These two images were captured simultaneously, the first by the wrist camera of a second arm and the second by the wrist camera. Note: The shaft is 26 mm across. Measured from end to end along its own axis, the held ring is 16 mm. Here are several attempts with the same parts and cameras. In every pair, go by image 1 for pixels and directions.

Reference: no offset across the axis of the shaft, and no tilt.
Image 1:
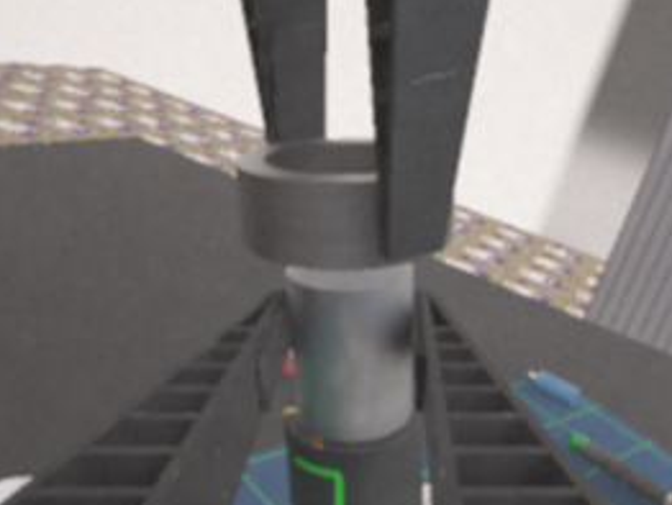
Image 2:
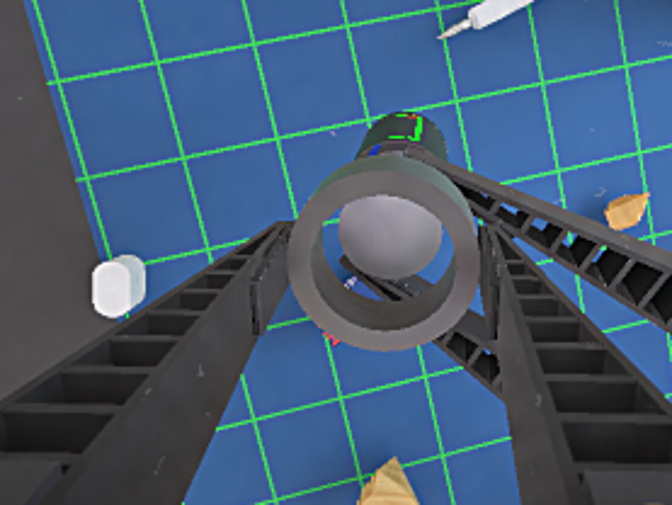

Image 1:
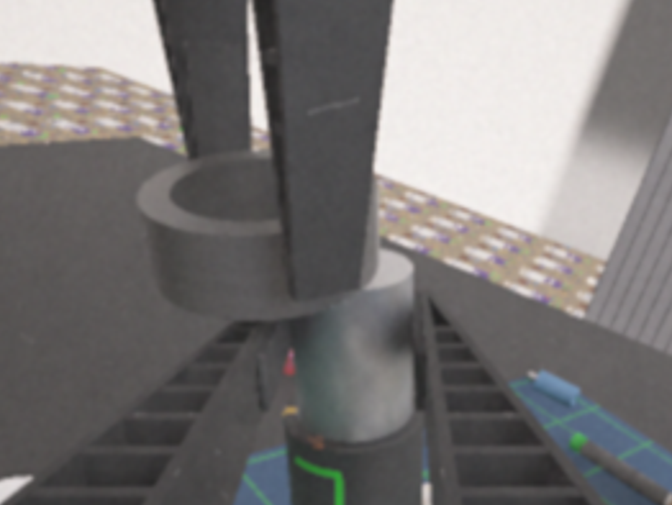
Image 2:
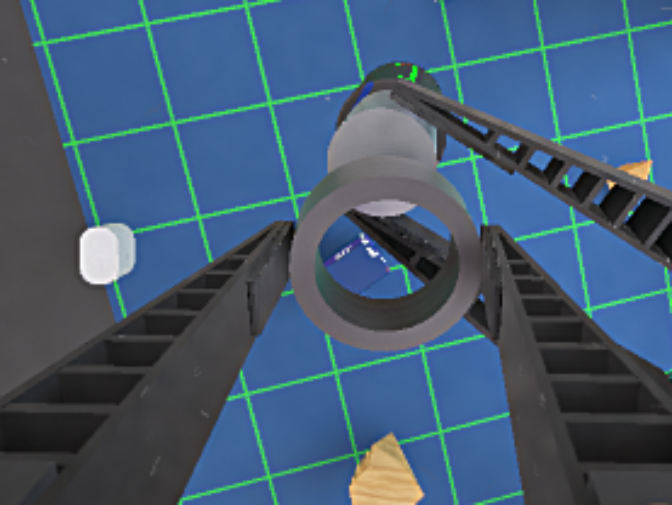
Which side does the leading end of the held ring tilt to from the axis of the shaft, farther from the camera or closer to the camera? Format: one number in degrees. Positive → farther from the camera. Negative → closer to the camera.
7
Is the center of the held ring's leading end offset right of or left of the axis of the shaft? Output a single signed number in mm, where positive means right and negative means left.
-15.9
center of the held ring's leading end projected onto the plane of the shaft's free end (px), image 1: (270, 284)
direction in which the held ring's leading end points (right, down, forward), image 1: [-0.01, 0.85, 0.53]

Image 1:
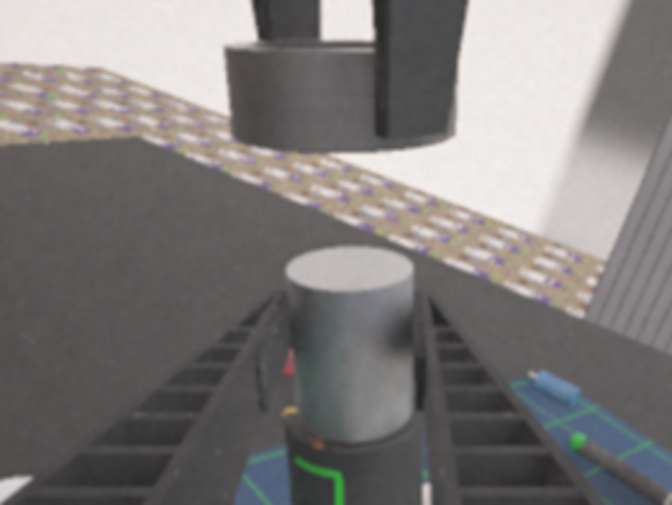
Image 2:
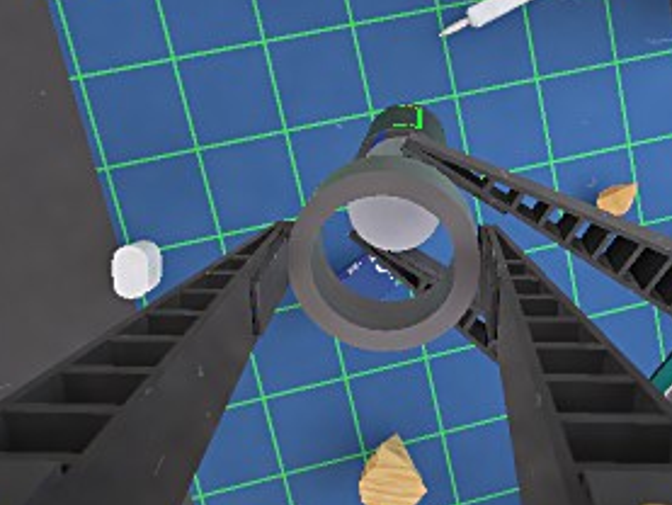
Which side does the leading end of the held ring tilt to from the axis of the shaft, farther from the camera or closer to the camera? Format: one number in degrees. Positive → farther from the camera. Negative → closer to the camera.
0
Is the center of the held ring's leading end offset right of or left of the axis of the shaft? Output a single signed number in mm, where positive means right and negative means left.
-0.1
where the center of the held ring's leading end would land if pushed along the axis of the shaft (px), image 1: (349, 267)
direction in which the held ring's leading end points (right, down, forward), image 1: [0.00, 0.91, 0.42]

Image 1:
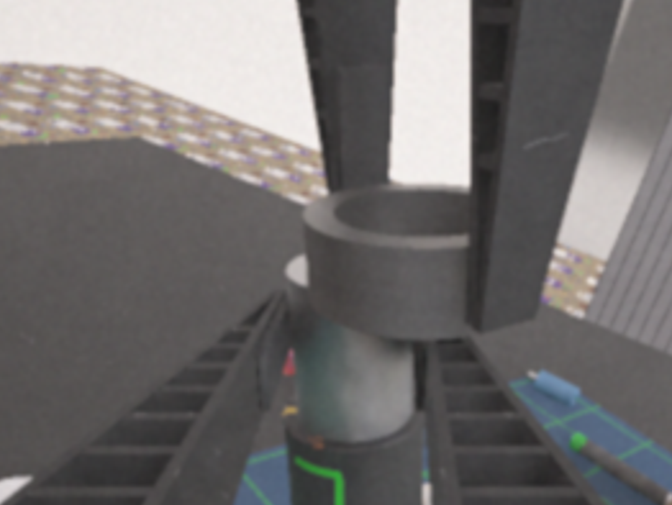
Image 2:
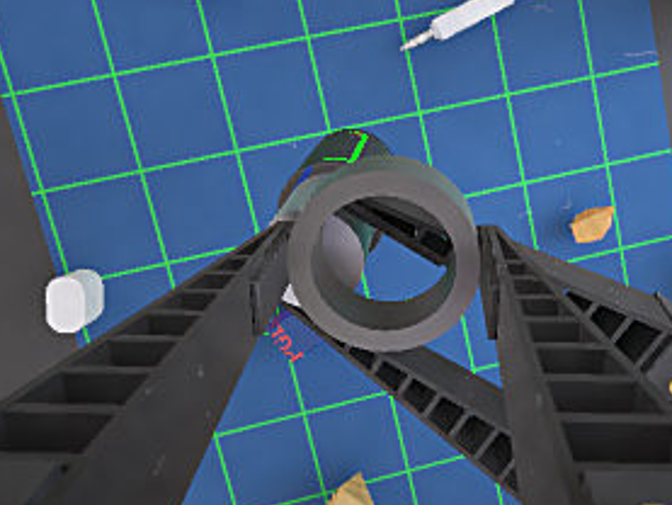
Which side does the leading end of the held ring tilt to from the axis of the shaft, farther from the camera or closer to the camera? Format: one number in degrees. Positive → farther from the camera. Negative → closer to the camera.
0
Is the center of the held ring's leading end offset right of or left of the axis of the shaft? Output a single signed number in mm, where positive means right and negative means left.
13.9
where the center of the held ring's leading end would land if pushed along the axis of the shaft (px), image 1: (420, 292)
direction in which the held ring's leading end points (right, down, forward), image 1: [0.00, 0.91, 0.42]

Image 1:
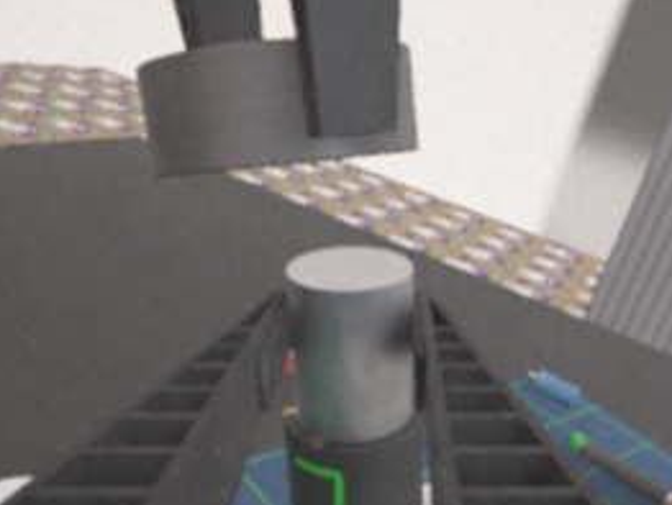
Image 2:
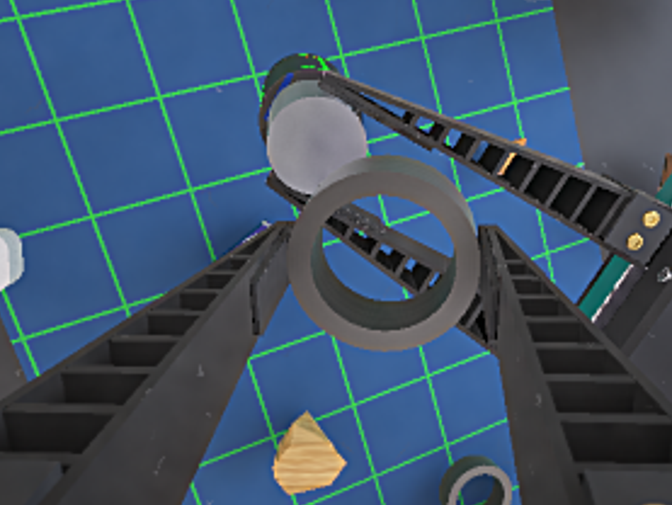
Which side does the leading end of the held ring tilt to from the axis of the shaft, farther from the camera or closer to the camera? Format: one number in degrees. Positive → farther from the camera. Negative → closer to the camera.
-12
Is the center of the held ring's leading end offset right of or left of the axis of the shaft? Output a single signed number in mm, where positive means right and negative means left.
-9.9
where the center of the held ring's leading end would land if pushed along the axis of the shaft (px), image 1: (299, 308)
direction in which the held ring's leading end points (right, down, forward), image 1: [0.10, 0.97, 0.23]
